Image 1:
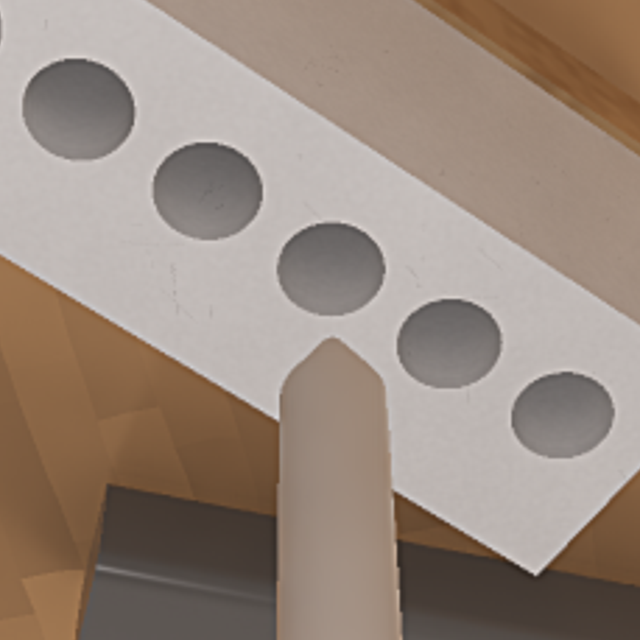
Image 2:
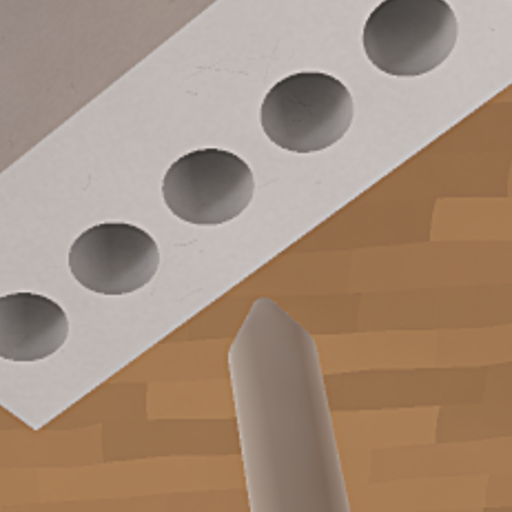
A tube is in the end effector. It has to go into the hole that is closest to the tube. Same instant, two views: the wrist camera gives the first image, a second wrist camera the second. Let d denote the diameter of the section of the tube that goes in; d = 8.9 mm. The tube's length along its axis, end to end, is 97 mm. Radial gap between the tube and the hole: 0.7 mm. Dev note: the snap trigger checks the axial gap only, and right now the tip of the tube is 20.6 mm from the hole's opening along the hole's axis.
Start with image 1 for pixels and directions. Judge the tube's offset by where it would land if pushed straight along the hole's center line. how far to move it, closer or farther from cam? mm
farther, 4.0 mm
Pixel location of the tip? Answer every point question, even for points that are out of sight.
(332, 348)
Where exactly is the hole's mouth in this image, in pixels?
(331, 269)
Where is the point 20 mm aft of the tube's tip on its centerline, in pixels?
(335, 482)
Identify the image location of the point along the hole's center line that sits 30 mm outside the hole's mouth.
(335, 448)
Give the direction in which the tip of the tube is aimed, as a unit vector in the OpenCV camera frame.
[-0.02, -0.52, 0.85]
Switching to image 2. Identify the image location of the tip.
(263, 306)
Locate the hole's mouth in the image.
(208, 187)
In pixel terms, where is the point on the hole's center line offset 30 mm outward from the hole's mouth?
(235, 361)
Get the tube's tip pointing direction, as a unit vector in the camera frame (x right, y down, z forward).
[-0.16, -0.66, 0.74]
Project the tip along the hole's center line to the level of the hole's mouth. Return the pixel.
(243, 191)
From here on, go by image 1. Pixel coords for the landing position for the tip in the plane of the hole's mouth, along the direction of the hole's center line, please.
(329, 232)
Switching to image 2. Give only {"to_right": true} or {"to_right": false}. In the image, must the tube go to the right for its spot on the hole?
{"to_right": false}
